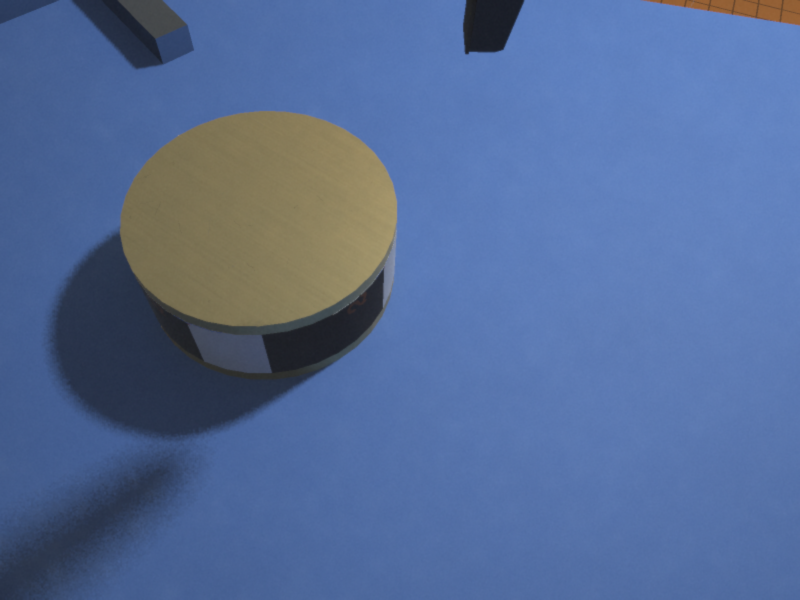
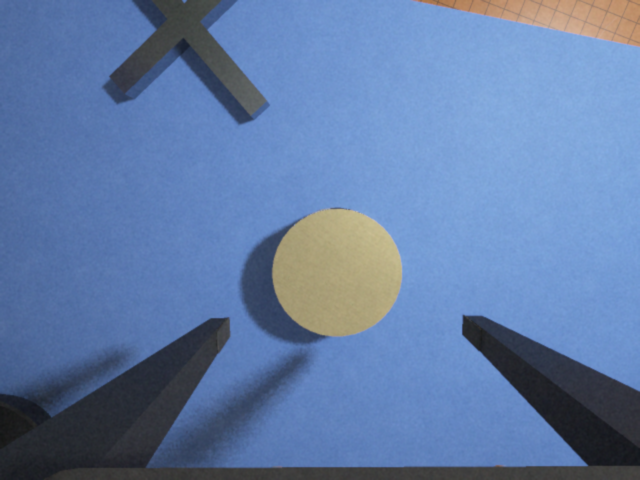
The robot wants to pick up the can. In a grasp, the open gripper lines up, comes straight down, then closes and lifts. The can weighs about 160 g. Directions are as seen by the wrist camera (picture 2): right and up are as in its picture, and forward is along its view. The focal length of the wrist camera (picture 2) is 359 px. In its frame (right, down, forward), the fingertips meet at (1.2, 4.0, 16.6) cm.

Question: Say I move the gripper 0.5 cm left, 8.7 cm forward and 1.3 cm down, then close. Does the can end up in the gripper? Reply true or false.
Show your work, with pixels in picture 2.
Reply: Open fingertips: (253, 315) and (405, 313)
Their height above the table: 2.1 cm
Way in: clear.
The fingers overlap it by 1.4 cm from their tips.
They meet a corner or a slope.
That's too steep for friction to hold.
Answer: false

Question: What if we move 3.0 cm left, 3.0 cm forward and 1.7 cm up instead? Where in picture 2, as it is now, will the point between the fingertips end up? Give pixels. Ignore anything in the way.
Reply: (286, 281)

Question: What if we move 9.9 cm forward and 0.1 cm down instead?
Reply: (336, 295)

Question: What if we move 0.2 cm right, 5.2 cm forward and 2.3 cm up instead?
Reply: (342, 267)

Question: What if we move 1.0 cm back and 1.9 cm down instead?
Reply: (347, 374)

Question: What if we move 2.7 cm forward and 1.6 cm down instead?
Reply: (342, 343)

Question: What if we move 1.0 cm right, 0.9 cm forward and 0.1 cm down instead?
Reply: (363, 322)

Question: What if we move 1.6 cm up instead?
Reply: (345, 290)
